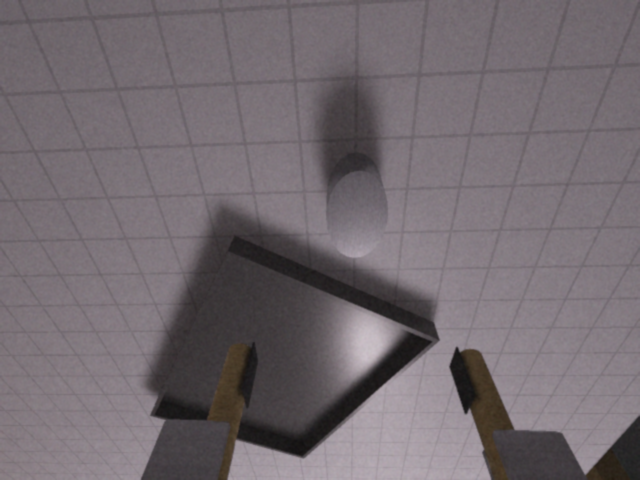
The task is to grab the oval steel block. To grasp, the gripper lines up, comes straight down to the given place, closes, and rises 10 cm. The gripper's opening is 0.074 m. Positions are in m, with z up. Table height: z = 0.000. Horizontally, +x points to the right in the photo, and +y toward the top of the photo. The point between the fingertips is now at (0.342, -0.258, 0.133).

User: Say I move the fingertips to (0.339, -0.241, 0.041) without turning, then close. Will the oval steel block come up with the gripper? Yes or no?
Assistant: No

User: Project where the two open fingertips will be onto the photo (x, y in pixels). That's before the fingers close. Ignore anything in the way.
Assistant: (277, 200) and (406, 202)

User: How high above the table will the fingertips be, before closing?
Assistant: 0.041 m
